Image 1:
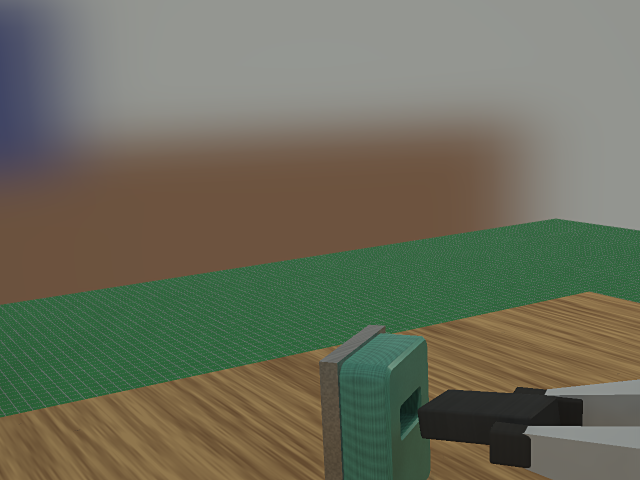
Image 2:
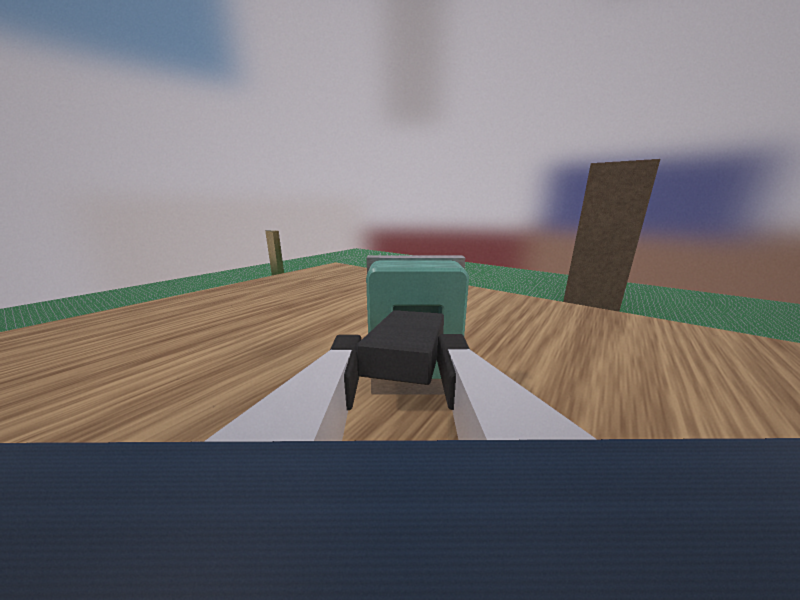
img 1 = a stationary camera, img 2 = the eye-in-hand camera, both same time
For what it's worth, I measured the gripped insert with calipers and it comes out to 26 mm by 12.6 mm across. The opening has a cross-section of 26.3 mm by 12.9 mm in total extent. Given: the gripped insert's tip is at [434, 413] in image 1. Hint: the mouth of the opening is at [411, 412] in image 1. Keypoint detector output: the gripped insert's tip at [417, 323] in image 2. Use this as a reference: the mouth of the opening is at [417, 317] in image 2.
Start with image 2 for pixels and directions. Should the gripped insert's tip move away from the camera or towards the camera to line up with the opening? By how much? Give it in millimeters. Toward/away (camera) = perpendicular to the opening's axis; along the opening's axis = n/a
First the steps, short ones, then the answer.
Image 2: tip at [417, 323], opening at [417, 317]
Image 1: tip at [434, 413], opening at [411, 412]
Let g be the gap along the axis, d the offset away from image 2's camera, and s the offset to the right in image 2
s ≈ -0.4 mm
In image 2 it looks 2.9 mm out along the axis: 0.39 g + 0.92 d = 2.9
In image 1 it looks 9.4 mm out along the axis: 0.95 g + 0.15 d + 0.26 s = 9.4
Solving: g = 10.2 mm, d = -1.2 mm
Answer: Away, 1.2 mm

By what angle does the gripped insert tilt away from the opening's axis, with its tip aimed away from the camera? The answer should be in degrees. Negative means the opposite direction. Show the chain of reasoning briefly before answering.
Tip at [417, 323]
30 mm back along its center line: [404, 344]
If it were straight, that would be at [422, 354]
The difference has a component of 10.3 px towards the camera
At about 2.24 px/mm, that's 10.3 / 2.24 = 4.6 mm
Its tail end leans asin(4.6 / 30) = 9° that way, so its tip points away from the camera
Answer: 9

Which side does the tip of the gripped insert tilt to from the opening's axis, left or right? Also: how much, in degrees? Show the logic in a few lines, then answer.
Tip at [417, 323]
30 mm back along its center line: [404, 344]
If it were straight, that would be at [422, 354]
The difference has a component of 16.1 px left
At about 2.52 px/mm, that's 16.1 / 2.52 = 6.4 mm
Its tail end leans asin(6.4 / 30) = 12° that way, so its tip points right
Answer: Right, 12°
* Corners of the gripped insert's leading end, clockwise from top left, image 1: [417, 410], [447, 391], [450, 415], [420, 436]
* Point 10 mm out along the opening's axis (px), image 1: [434, 415]
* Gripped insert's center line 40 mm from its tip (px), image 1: [524, 420]
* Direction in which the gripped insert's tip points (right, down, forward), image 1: [-0.78, 0.05, 0.62]
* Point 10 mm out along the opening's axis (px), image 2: [418, 325]
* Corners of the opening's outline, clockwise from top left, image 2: [392, 306], [442, 306], [441, 328], [392, 328]
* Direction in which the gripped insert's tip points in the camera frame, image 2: [0.23, -0.20, 0.95]
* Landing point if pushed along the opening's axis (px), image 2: [416, 316]
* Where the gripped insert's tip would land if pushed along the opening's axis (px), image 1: [410, 410]

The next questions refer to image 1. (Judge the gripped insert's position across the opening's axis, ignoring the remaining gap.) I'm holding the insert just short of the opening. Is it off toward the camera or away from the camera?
It's off toward the camera.

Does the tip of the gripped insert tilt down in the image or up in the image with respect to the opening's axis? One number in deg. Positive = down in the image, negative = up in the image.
1
